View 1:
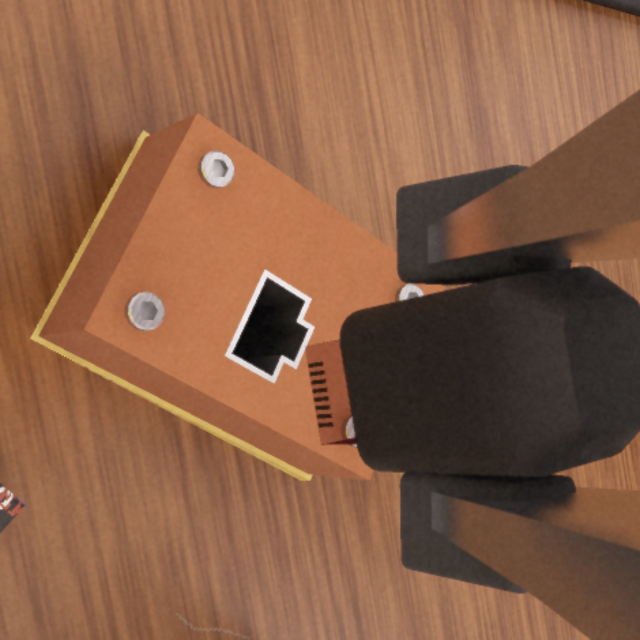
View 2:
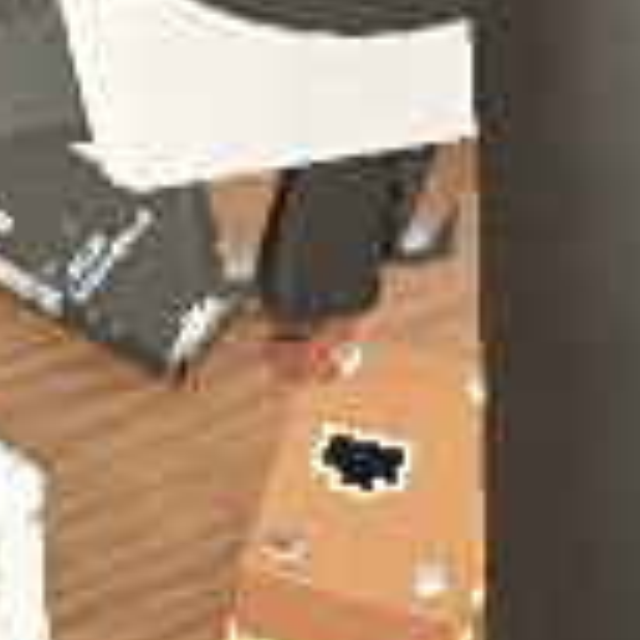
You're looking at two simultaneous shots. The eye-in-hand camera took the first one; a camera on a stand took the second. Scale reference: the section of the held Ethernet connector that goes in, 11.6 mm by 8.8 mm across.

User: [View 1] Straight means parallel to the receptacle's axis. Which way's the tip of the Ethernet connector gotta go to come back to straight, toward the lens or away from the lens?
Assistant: Toward
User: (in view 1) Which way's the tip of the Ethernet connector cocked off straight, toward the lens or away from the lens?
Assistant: Away
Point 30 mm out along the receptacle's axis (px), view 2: [373, 335]
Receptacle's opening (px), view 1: [269, 326]
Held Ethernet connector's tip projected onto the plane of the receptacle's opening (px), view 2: [299, 447]
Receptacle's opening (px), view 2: [362, 458]
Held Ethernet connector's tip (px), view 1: [336, 390]
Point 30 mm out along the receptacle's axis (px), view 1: [400, 312]
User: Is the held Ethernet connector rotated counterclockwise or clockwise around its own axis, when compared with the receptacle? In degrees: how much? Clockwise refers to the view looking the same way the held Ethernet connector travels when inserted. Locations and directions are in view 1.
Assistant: Counterclockwise, 35.6°
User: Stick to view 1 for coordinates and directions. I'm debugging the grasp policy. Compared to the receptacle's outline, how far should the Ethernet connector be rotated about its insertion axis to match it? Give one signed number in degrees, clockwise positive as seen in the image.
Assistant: 35.6°
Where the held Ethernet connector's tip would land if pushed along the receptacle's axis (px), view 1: [247, 391]
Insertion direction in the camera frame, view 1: [-0.64, 0.06, 0.76]
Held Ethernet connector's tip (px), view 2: [306, 358]
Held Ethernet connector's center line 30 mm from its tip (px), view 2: [320, 214]
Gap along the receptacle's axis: 21.9 mm
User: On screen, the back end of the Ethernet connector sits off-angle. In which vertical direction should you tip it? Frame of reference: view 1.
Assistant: Down
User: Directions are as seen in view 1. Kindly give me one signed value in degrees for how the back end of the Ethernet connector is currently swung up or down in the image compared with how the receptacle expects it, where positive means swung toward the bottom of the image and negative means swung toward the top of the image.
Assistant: -2.6°
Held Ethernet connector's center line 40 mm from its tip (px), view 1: [555, 368]
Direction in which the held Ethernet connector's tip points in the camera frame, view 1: [-0.58, 0.11, 0.81]
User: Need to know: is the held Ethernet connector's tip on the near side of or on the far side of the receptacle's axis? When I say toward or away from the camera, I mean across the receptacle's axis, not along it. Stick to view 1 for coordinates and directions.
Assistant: Near side
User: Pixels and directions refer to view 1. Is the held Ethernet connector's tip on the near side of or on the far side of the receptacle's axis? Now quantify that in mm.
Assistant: Near side, 3.9 mm
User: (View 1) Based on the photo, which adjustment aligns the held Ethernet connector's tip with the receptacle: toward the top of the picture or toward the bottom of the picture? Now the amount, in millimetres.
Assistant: Up, 8.6 mm
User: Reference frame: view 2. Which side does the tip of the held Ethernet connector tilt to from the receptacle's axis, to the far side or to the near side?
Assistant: Near side
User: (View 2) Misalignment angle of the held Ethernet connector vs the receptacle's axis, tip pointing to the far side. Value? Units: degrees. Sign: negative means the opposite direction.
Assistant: -5.3
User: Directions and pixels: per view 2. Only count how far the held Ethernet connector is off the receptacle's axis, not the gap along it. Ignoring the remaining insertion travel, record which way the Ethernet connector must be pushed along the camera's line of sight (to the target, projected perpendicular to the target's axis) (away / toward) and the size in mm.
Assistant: Toward, 0.9 mm
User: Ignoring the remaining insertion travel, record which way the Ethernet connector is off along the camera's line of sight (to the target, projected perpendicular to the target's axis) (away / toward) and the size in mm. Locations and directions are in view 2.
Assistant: Away, 0.9 mm
